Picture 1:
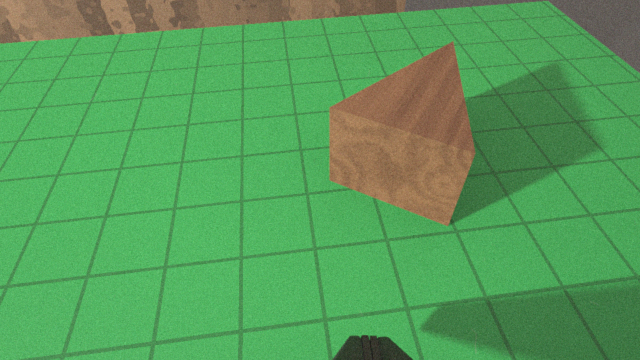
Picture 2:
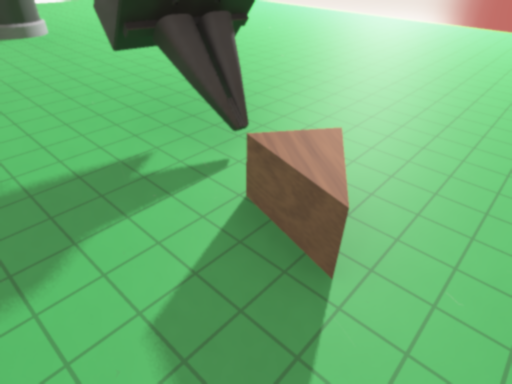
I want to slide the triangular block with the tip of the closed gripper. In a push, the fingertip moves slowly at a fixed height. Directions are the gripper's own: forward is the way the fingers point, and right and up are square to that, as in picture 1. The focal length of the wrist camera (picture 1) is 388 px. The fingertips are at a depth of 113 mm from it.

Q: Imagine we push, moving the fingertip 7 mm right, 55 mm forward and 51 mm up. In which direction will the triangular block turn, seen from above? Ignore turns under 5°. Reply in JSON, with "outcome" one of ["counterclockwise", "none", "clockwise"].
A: {"outcome": "clockwise"}
